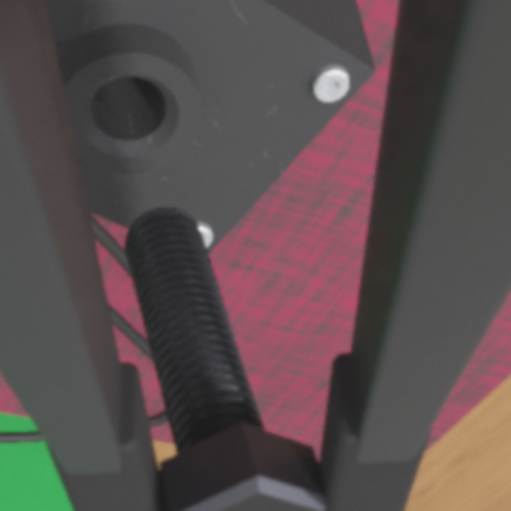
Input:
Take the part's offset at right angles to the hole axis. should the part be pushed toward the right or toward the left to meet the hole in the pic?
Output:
toward the left
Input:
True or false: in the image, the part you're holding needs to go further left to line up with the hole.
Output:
True
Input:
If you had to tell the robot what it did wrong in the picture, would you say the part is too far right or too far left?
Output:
I'd say it's too far right.
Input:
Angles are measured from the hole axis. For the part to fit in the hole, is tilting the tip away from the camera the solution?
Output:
No
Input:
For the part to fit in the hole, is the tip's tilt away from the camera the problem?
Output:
Yes
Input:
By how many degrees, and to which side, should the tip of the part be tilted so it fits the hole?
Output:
6° to the right
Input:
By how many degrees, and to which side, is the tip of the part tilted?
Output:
6° to the left
